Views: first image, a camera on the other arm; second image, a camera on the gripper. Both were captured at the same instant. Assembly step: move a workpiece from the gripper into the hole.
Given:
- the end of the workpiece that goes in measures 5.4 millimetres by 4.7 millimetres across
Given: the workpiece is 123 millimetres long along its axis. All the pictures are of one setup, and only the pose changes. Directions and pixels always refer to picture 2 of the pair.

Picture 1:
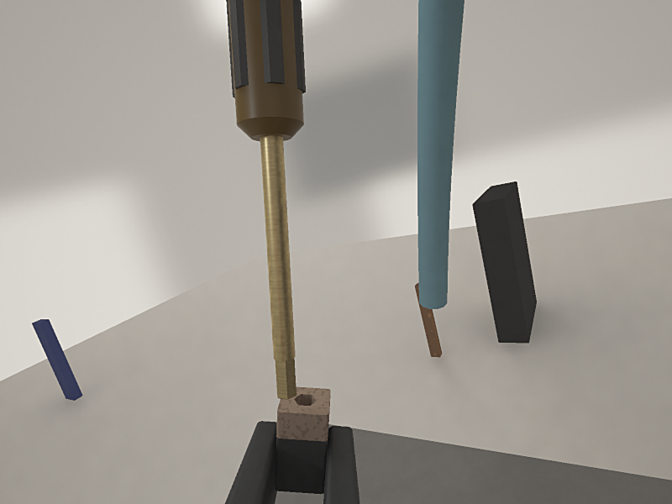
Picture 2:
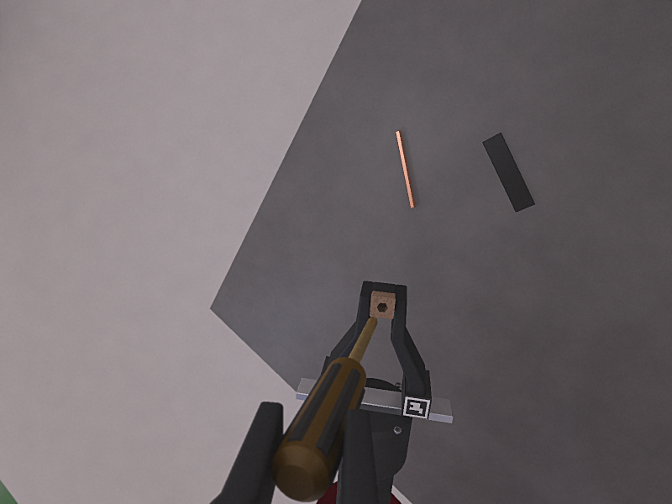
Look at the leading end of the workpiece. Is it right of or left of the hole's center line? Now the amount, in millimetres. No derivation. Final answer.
Left, 4 mm
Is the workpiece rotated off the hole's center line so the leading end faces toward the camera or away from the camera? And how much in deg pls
Away, 5 deg
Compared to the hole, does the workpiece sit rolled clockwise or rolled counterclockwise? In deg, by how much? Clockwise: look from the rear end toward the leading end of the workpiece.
Clockwise, 17 deg
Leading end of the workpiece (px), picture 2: (373, 320)
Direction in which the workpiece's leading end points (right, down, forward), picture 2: [0.25, -0.15, 0.96]

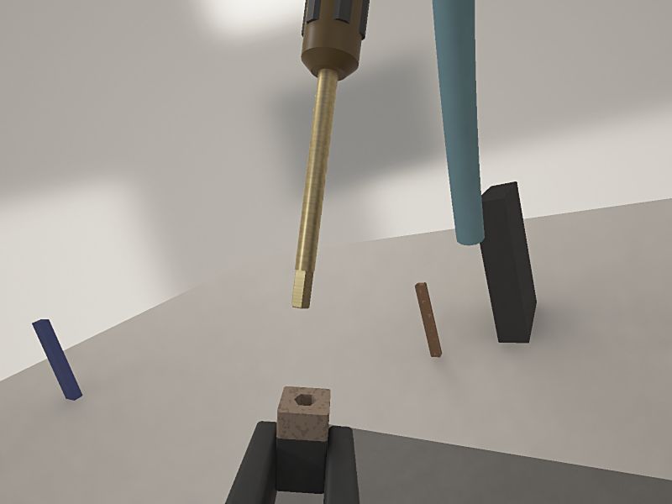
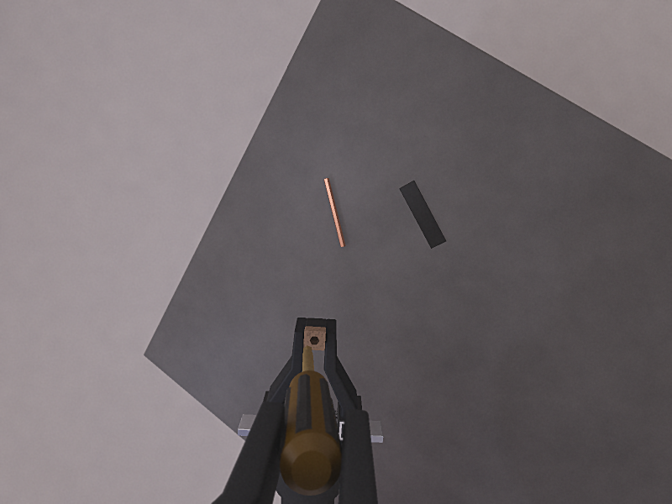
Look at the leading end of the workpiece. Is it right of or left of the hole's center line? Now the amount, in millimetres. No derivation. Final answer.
Left, 3 mm
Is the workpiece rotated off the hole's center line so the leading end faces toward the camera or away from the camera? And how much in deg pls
Away, 11 deg
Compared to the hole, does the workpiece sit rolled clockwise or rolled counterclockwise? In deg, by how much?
Clockwise, 20 deg
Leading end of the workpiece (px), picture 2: (307, 350)
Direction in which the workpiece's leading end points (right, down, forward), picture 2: [-0.08, 0.01, 1.00]
